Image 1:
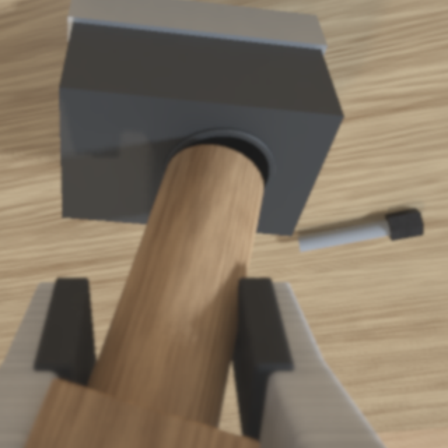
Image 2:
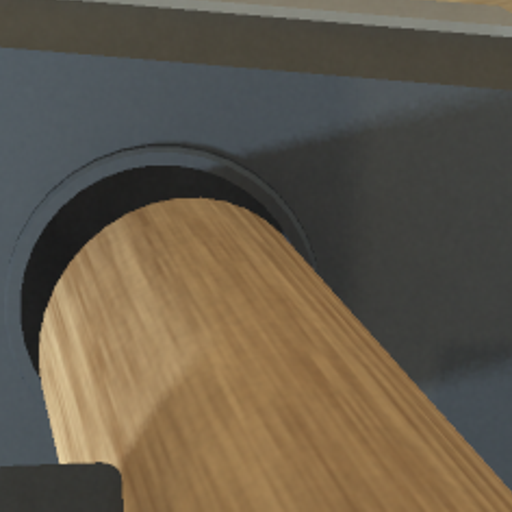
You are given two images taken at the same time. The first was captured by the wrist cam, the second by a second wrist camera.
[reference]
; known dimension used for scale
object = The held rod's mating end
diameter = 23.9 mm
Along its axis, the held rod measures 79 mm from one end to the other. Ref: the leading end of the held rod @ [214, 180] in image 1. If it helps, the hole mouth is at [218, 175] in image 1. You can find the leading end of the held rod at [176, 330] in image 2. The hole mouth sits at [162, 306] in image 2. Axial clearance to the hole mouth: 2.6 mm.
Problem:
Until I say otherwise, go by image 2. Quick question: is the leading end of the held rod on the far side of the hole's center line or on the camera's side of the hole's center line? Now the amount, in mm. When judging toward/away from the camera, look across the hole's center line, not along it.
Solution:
Far side, 1 mm

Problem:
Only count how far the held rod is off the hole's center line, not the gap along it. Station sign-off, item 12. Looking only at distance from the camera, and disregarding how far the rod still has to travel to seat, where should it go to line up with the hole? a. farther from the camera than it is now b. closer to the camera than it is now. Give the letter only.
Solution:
b

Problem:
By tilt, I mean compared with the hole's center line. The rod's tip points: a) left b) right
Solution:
a

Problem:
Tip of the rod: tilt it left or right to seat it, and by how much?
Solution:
Right by 14°

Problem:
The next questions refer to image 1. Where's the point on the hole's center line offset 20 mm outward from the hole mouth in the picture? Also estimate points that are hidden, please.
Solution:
[224, 236]

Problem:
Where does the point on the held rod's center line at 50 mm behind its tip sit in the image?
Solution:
[166, 355]

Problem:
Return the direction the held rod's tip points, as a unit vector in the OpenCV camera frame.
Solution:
[0.24, -0.73, 0.65]

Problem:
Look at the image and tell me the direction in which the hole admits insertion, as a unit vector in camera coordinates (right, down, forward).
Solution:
[0.00, -0.75, 0.66]

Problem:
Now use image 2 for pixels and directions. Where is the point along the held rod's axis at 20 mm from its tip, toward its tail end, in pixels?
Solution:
[243, 458]

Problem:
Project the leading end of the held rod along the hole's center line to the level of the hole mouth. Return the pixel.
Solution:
[177, 317]

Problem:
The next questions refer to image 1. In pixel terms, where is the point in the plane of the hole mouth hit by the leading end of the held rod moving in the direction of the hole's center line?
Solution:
[214, 172]
